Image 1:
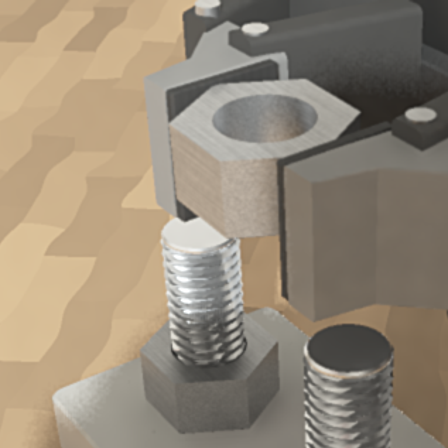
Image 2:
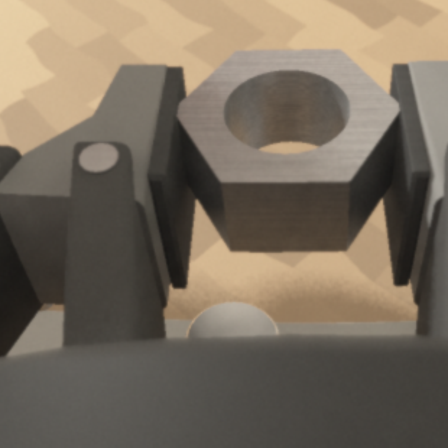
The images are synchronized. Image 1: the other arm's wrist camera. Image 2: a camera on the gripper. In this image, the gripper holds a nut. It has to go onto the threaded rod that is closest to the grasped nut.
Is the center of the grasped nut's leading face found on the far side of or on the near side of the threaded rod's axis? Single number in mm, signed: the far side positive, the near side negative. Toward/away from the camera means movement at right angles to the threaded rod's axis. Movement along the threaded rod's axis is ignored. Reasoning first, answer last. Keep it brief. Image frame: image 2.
Image 2: leading end at (289, 181), threaded rod at (232, 338)
Image 1: leading end at (268, 194), threaded rod at (348, 347)
Let g be the gap along the axis, d the offset away from image 2's camera, and s the offset to the right in image 2
s ≈ 10.2 mm
In image 2 it looks 20.7 mm out along the axis: 0.5 g + 0.86 d - 0.07 s = 20.7
In image 1 it looks 24.7 mm out along the axis: 0.81 g - 0.39 d + 0.44 s = 24.7
Solving: g = 28.9 mm, d = 8.1 mm
Answer: 8.1
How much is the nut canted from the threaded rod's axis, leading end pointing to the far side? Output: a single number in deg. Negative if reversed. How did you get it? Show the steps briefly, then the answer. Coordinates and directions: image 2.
If it were straight, the nut would be seen about 42° from end-on
It's seen about 43° from end-on
Its tail end leans 43 - 42 = 1° to the far side, so its leading end points to the near side
Answer: -1
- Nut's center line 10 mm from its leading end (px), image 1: (266, 138)
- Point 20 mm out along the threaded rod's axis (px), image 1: (348, 248)
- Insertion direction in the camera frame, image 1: [0.01, 0.81, 0.58]
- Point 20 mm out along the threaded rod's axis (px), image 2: (222, 269)
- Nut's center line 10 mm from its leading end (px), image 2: (287, 129)
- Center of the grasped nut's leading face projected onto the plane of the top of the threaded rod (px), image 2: (291, 294)
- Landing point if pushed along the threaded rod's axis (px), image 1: (275, 340)
